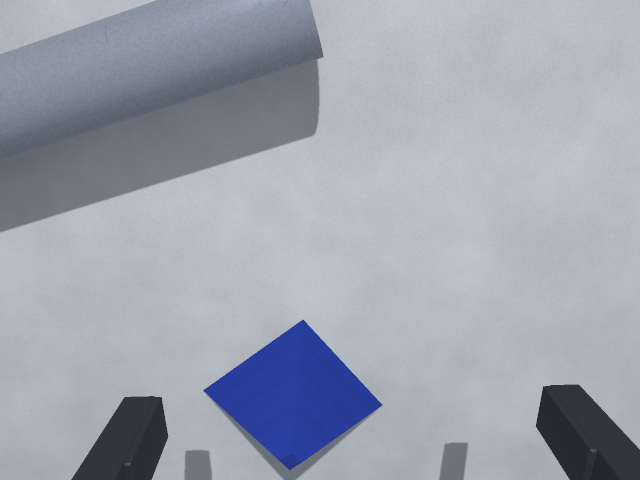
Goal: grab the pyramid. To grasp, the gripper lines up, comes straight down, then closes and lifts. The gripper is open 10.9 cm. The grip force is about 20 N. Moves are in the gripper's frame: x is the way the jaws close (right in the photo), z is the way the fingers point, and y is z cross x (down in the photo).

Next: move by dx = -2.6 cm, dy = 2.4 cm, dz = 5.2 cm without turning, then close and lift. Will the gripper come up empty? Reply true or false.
true

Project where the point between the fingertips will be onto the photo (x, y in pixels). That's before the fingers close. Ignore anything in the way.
[280, 371]
